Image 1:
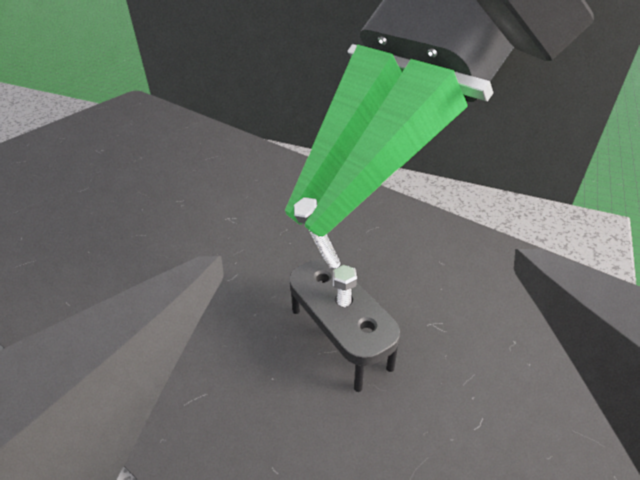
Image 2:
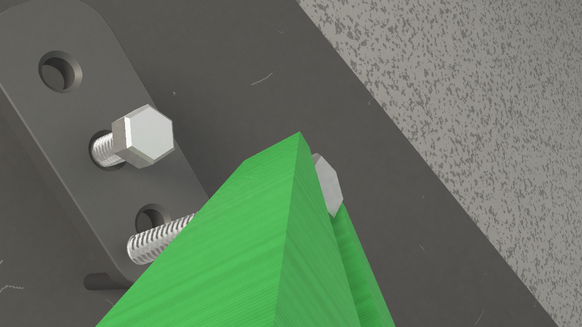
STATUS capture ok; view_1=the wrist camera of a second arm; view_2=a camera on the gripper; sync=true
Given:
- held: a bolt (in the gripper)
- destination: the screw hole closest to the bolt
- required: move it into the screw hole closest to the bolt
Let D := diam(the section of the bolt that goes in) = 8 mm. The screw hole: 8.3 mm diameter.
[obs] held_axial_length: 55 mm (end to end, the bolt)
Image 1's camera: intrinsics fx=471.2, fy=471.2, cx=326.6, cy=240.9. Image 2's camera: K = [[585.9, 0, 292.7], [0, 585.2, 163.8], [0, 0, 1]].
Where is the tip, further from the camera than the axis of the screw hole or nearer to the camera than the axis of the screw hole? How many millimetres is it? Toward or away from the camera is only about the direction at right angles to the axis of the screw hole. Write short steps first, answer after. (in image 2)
Image 2: tip at (137, 250), screw hole at (153, 223)
Image 1: tip at (333, 264), screw hole at (322, 276)
Let g be the gap along the axis, d the offset away from image 2's camera, and s the offset downward in image 2
s ≈ 6.1 mm
In image 2 it looks -5.0 mm out along the axis: 0.51 g + 0.86 d - 0.03 s = -5.0
In image 1 it looks 7.6 mm out along the axis: 0.7 g - 0.08 d + 0.71 s = 7.6
Solving: g = 3.8 mm, d = -7.8 mm
So: 7.8 mm nearer

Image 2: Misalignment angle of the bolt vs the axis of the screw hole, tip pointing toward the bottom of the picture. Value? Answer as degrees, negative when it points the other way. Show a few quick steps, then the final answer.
Tip at (137, 250)
50 mm back along its center line: (306, 191)
If it were straight, that would be at (267, 233)
The difference has a component of 35.2 px toward the top of the picture
At about 4.94 px/mm, that's 35.2 / 4.94 = 7.1 mm
Its tail end leans asin(7.1 / 50) = 8° that way, so its tip points toward the bottom of the picture
So: +8

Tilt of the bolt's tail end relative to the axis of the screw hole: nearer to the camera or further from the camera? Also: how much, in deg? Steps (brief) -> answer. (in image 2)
Tip at (137, 250)
50 mm back along its center line: (306, 191)
If it were straight, that would be at (267, 233)
The difference has a component of 55.6 px further from the camera
At about 3.58 px/mm, that's 55.6 / 3.58 = 15.5 mm
Its tail end leans asin(15.5 / 50) = 18° that way, so its tip points nearer to the camera
So: 18° further

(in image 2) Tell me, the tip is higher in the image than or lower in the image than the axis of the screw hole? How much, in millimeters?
6.1 mm lower
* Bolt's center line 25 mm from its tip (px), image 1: (321, 240)
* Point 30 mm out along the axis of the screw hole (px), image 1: (322, 239)
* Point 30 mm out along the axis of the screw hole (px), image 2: (220, 211)
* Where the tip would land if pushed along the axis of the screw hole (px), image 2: (130, 251)
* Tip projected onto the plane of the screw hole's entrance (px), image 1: (333, 268)
